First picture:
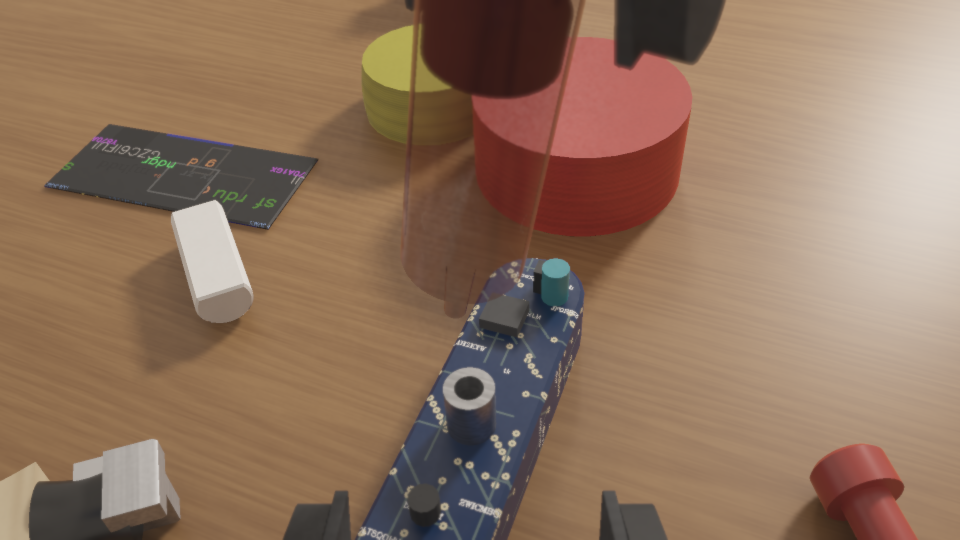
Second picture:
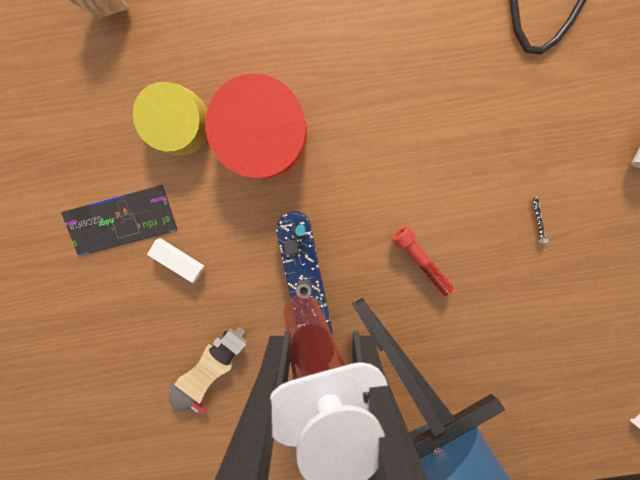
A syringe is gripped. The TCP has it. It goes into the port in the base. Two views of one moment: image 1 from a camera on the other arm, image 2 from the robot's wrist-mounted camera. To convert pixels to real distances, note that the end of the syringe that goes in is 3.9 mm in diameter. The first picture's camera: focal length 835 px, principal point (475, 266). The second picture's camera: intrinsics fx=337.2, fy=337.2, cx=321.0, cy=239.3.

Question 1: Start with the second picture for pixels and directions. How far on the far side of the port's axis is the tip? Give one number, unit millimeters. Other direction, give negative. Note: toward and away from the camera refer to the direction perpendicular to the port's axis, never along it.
0

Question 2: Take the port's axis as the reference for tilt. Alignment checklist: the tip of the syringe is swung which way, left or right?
left

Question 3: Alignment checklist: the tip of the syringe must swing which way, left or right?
right

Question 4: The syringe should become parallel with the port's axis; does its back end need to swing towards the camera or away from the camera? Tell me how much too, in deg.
2° away

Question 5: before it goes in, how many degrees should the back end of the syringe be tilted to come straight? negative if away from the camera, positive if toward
-2°

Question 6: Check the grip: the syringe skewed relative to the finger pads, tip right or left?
left
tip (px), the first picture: (455, 309)
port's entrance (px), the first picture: (468, 388)
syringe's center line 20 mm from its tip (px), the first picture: (469, 209)
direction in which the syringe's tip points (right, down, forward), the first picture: [-0.11, 0.65, 0.75]
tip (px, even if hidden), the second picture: (298, 302)
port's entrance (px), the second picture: (303, 291)
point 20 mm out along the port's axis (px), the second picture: (301, 304)
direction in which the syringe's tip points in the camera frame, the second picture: [-0.17, -0.16, 0.97]
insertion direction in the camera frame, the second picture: [0.00, -0.17, 0.99]
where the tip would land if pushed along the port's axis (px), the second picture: (301, 291)
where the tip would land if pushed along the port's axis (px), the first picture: (461, 384)

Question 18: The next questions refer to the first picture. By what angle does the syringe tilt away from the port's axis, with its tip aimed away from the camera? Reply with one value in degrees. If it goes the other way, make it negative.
5
